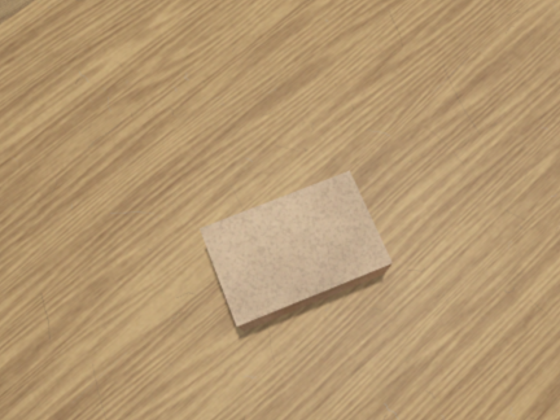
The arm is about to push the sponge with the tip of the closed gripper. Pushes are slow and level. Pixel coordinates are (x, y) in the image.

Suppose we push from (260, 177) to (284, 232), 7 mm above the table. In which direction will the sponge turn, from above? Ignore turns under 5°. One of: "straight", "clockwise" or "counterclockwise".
straight
